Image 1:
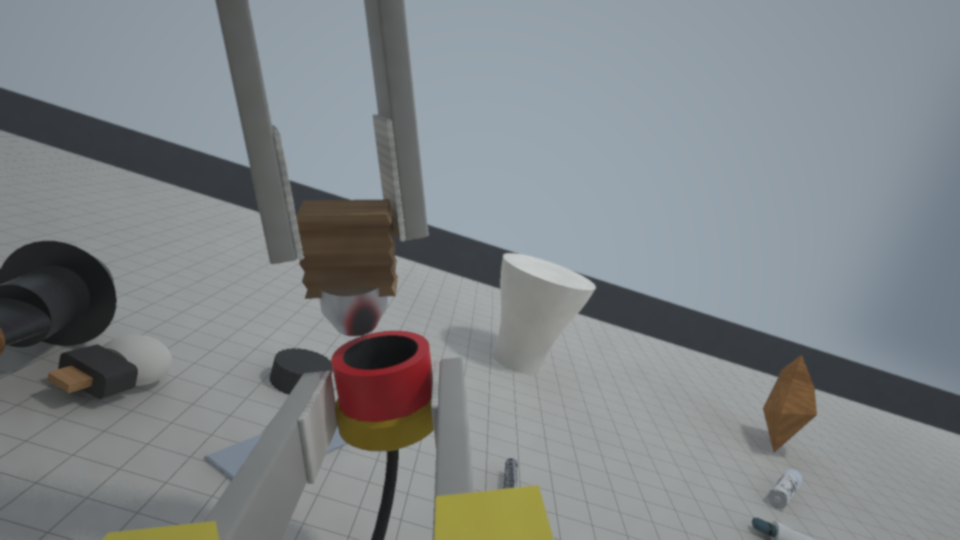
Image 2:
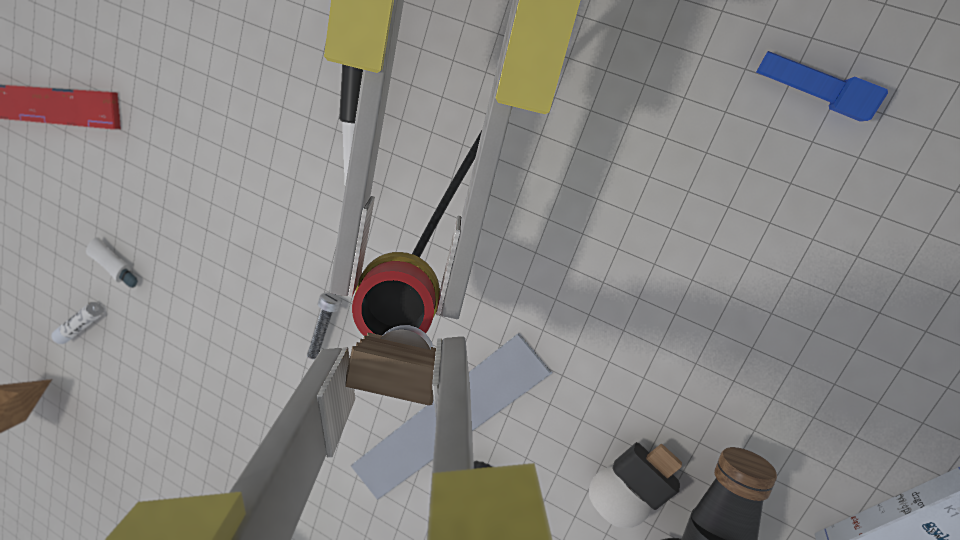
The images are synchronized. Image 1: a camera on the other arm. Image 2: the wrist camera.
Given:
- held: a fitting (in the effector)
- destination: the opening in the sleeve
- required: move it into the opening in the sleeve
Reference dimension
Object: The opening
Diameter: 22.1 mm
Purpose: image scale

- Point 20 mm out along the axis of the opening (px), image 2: (386, 330)
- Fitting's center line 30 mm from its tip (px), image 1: (347, 237)
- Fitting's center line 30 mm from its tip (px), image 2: (395, 370)
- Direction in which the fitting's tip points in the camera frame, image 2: [0.00, -0.06, 1.00]
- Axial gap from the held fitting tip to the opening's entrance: 4.2 mm
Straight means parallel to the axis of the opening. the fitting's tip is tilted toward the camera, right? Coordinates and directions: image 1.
no
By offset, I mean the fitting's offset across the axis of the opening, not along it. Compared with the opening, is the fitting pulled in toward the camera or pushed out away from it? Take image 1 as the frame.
Pushed out
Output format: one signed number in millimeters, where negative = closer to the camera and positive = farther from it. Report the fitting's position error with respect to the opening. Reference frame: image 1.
13.0
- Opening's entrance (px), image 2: (393, 310)
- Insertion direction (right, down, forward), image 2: [-0.04, -0.26, 0.97]
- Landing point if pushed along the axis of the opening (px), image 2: (408, 345)
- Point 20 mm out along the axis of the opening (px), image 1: (371, 287)
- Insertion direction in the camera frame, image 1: [0.08, 0.94, 0.32]
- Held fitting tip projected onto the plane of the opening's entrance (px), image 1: (358, 336)
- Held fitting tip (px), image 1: (356, 324)
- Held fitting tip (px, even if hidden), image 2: (407, 350)
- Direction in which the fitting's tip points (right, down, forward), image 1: [-0.01, 0.87, 0.49]
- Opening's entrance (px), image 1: (380, 351)
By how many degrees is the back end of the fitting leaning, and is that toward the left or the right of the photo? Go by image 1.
3°, toward the right.
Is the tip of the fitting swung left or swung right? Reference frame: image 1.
It's swung left.
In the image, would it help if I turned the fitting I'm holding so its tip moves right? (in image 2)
No
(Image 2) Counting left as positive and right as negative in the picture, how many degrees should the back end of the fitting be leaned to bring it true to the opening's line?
-5°
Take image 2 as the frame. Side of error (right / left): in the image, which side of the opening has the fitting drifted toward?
Right
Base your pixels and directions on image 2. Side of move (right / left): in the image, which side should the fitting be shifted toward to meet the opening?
Left
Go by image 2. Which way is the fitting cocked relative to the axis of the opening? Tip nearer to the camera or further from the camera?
Further
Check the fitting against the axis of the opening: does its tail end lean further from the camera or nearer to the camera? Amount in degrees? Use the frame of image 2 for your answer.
Nearer, 10°
